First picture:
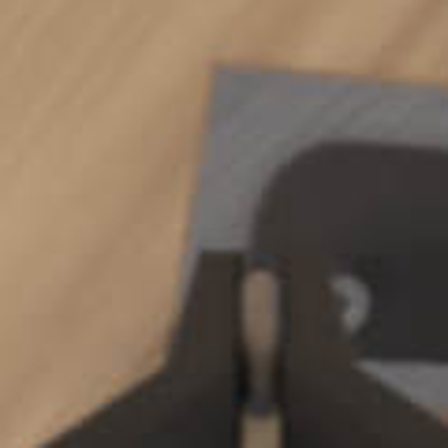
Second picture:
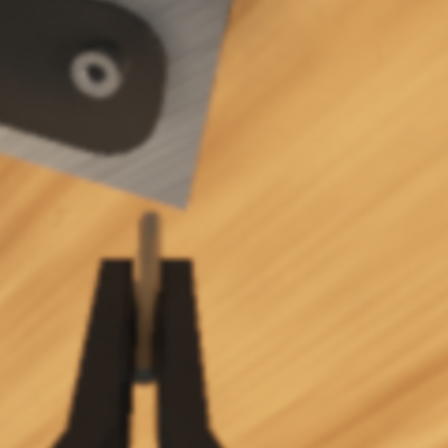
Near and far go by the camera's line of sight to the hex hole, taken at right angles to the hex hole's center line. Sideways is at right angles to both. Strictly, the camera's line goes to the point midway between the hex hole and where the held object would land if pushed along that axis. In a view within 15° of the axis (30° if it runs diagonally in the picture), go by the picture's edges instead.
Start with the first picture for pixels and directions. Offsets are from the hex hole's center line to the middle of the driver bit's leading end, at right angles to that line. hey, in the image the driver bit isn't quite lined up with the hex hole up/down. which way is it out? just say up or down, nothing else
up

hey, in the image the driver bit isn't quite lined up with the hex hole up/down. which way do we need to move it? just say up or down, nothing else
down

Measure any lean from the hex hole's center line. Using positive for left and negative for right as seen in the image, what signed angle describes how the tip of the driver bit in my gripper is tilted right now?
-15°

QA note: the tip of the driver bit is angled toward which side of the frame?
Right

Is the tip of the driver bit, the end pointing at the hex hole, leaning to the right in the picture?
Yes

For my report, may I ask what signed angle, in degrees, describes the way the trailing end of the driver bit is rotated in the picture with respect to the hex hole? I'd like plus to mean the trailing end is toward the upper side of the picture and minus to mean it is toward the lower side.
+2°

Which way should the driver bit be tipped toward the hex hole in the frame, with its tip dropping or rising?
rising

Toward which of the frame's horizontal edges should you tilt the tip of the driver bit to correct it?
Toward the top edge

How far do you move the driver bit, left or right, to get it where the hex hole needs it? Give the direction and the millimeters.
15.8 mm right

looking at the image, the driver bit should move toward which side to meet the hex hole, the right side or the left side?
the right side

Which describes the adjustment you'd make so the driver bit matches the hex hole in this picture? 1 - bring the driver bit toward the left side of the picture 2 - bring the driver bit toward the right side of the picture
2
